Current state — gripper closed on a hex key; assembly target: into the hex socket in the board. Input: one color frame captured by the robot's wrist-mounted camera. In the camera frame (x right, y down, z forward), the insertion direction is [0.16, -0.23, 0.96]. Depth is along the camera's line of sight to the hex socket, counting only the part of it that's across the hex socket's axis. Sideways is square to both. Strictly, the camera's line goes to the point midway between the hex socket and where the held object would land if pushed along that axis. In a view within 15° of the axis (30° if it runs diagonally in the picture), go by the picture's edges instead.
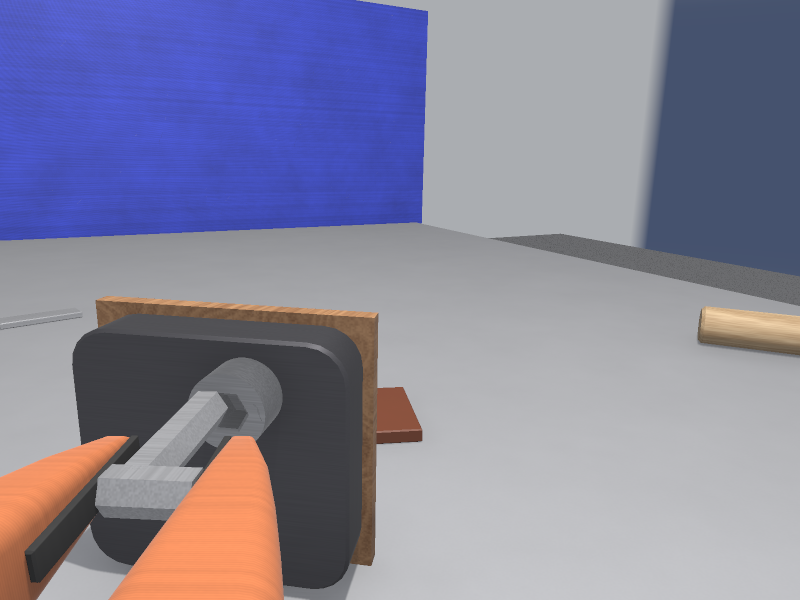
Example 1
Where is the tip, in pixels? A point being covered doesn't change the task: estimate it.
x=210, y=406
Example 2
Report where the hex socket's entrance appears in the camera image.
x=226, y=412
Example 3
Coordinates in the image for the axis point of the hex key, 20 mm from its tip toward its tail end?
x=173, y=446
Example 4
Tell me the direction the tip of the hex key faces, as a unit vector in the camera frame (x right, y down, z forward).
[0.09, -0.26, 0.96]
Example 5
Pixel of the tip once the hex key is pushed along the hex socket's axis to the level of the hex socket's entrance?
x=213, y=403
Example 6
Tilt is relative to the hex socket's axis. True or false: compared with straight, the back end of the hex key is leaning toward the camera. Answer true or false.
true
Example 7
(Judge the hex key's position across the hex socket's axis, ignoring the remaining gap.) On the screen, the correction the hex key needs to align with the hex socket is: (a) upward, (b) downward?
(b) downward
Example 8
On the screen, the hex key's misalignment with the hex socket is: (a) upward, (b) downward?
(a) upward
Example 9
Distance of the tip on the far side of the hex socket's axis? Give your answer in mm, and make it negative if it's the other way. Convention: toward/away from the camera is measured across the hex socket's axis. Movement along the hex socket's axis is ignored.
1
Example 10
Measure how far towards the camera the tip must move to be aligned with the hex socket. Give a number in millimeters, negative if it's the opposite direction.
1
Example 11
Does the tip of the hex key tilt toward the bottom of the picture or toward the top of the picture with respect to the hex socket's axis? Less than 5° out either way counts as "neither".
neither
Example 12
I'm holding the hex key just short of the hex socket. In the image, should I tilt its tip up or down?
Down
